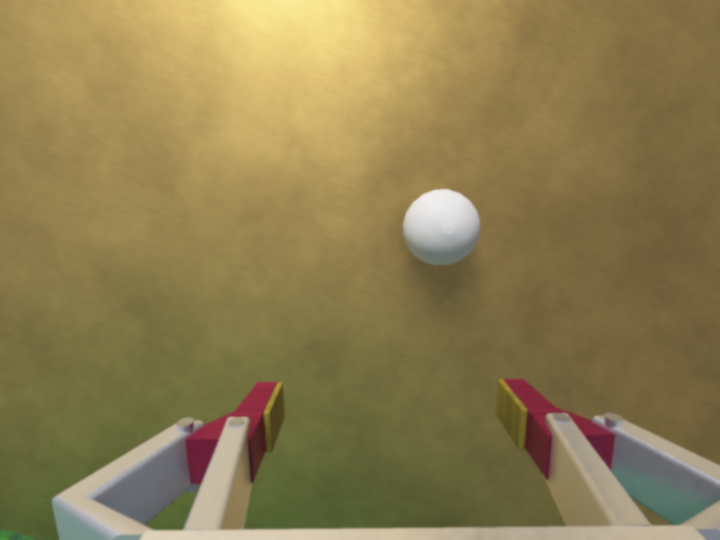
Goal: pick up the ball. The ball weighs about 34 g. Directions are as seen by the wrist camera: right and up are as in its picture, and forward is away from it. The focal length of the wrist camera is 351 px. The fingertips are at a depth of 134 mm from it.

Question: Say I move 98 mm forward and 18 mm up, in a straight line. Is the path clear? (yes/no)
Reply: yes

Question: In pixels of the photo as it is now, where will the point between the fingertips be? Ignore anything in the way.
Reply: (377, 316)

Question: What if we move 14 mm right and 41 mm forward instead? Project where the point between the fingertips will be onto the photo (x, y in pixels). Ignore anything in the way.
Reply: (410, 368)

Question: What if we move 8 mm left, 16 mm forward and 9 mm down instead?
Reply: (368, 404)
